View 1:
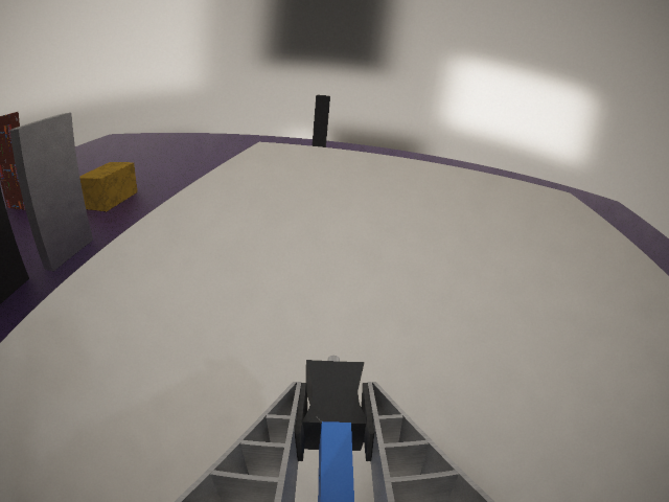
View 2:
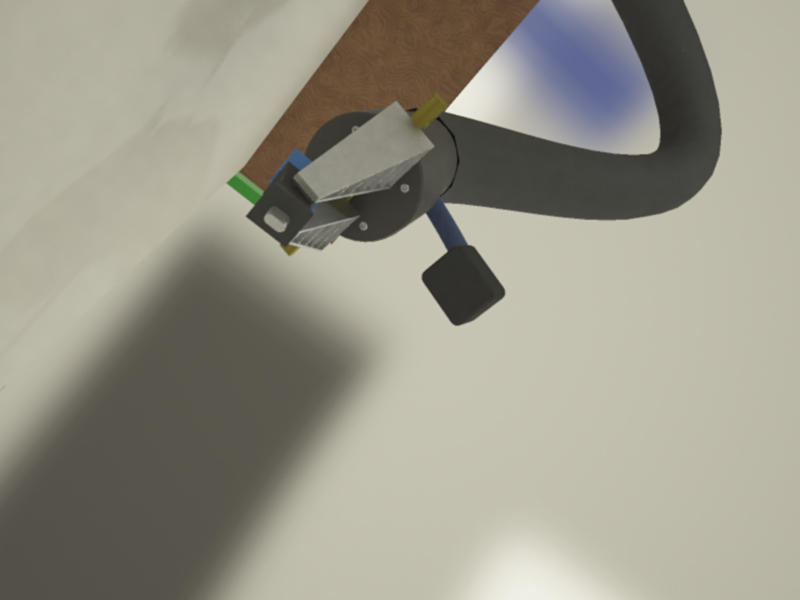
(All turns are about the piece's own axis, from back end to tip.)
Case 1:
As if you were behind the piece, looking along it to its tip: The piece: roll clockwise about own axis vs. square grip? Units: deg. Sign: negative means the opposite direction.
4
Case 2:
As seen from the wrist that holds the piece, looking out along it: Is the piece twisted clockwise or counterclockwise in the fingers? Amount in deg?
clockwise, 4°
